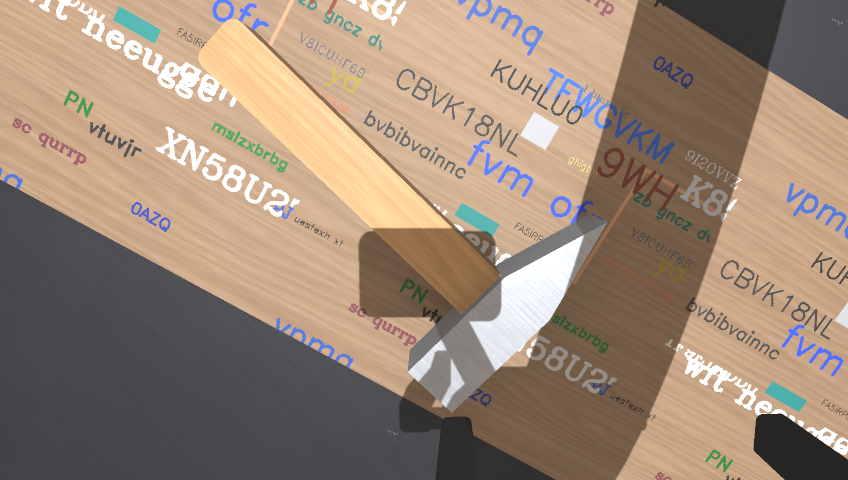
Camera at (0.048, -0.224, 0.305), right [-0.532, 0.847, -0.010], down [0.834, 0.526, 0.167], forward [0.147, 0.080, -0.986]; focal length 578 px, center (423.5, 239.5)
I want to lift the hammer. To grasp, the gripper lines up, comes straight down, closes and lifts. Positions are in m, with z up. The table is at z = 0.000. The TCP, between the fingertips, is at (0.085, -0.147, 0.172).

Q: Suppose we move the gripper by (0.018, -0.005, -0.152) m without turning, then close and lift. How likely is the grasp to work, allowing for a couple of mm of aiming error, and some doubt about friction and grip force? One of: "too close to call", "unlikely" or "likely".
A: too close to call
